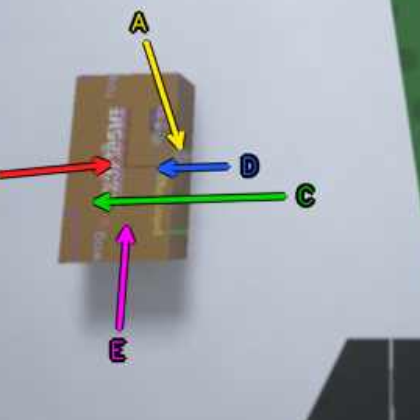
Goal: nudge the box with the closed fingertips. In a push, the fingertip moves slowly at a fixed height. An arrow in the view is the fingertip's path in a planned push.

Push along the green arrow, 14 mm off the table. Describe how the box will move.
It slides, and turns clockwise by about 45° (seen from above).
